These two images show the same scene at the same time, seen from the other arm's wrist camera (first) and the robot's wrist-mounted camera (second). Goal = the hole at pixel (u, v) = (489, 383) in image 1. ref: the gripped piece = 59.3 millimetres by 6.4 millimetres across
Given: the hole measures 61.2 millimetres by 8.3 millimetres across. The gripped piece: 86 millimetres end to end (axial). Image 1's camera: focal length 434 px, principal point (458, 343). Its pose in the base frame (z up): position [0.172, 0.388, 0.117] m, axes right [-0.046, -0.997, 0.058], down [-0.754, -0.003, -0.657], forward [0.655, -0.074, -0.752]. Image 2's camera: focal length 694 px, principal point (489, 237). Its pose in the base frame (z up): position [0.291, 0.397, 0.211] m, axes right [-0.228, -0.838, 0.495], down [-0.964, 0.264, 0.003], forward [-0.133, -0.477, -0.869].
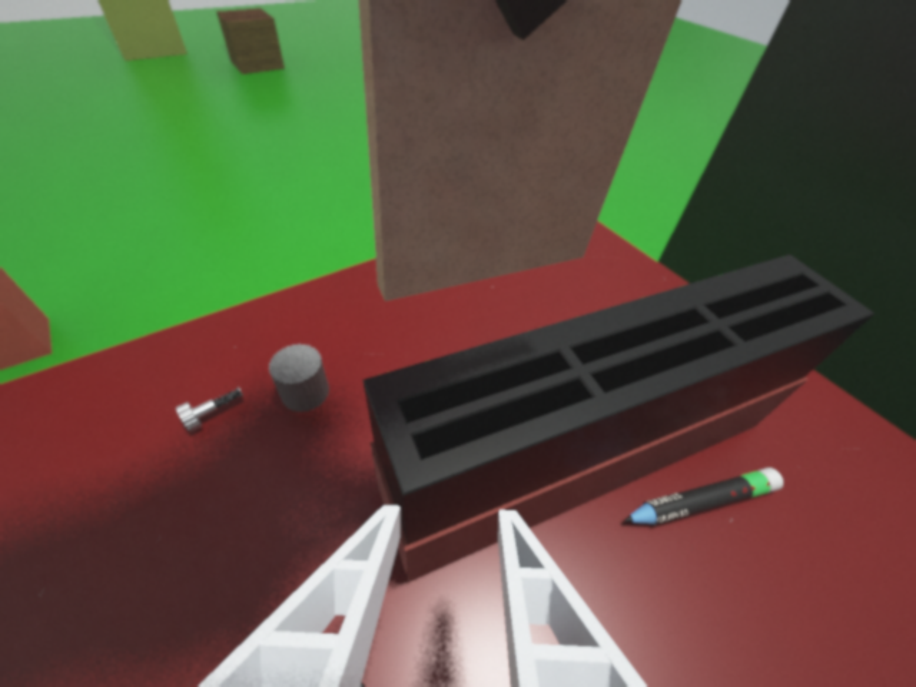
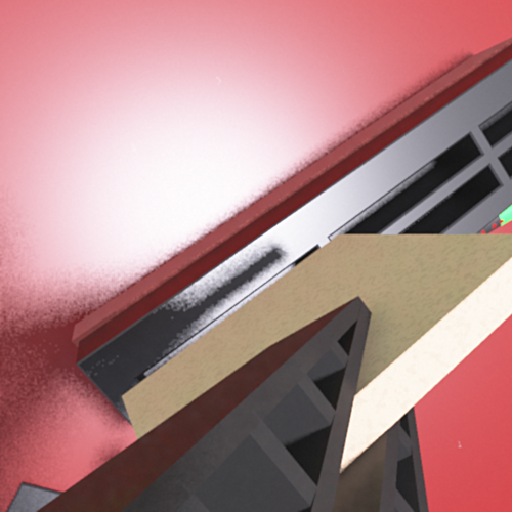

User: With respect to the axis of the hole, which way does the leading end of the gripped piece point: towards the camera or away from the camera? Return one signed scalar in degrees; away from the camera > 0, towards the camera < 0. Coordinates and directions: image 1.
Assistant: 0

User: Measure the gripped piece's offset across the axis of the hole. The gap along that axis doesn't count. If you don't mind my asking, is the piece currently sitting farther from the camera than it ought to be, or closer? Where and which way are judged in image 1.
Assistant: farther

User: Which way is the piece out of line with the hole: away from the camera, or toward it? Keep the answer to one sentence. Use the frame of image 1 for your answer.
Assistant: It is out of line away from the camera.

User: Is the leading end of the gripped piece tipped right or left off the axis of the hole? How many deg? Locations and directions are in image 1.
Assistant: 2° left

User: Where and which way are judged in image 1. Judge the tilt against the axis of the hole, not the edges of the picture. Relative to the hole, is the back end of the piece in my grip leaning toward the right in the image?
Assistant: Yes

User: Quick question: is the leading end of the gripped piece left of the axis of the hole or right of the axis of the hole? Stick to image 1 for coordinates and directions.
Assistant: Left

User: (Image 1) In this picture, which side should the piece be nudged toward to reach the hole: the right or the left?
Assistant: It should be nudged toward the right.
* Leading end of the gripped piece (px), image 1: (487, 270)
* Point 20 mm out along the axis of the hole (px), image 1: (497, 344)
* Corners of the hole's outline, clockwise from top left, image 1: (399, 400), (559, 350), (572, 366), (407, 421)
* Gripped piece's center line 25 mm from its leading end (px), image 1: (502, 185)
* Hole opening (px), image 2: (241, 319)
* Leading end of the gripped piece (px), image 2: (246, 319)
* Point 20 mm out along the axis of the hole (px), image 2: (255, 327)
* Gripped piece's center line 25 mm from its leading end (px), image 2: (274, 332)
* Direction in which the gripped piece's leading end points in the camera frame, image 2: [-0.52, 0.00, 0.85]
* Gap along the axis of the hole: 43.1 mm
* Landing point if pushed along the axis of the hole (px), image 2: (218, 303)
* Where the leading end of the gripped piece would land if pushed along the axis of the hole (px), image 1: (473, 367)

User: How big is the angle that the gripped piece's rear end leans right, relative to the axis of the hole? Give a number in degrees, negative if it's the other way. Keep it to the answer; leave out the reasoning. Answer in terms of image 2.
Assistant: 2

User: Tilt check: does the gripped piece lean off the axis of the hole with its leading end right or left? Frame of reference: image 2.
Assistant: Left
